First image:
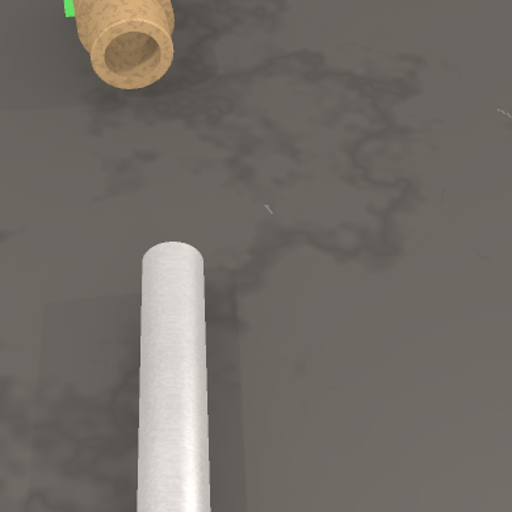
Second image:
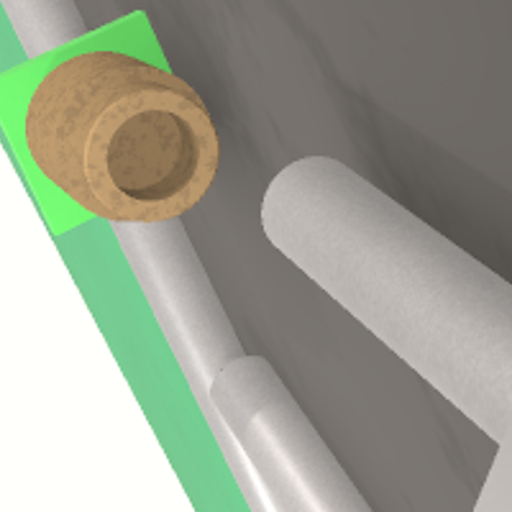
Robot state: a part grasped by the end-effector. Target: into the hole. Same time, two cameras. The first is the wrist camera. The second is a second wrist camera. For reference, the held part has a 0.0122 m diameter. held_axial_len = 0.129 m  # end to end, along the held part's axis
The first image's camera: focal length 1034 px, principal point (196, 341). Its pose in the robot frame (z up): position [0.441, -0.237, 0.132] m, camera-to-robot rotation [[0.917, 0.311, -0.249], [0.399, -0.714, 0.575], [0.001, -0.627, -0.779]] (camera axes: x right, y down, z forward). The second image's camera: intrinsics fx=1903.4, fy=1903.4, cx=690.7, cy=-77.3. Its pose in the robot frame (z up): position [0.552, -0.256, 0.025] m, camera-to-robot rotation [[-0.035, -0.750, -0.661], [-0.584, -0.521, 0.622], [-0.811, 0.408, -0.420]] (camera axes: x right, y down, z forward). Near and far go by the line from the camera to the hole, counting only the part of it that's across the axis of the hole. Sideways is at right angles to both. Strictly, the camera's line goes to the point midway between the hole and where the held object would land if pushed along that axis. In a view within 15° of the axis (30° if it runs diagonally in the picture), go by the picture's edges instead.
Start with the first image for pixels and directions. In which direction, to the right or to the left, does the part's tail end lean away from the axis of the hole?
Left
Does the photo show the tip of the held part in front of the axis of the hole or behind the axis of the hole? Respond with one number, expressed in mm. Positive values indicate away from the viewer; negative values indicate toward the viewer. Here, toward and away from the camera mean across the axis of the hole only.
5.2
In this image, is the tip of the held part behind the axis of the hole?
Yes
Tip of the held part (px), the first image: (172, 262)
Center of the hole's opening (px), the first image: (132, 56)
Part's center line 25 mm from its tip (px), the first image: (173, 362)
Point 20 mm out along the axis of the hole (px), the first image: (143, 110)
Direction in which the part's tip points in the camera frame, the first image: [-0.02, -0.78, 0.62]
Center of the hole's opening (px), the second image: (153, 155)
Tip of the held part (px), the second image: (311, 206)
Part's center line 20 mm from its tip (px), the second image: (377, 258)
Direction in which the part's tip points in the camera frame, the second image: [-0.52, -0.16, 0.84]
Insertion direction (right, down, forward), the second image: [-0.47, -0.03, 0.88]
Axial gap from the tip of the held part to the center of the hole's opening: 61.9 mm
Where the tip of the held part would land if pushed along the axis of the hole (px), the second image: (186, 138)
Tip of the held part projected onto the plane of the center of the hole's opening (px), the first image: (133, 74)
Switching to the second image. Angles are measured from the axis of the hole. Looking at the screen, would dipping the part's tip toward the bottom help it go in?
Yes
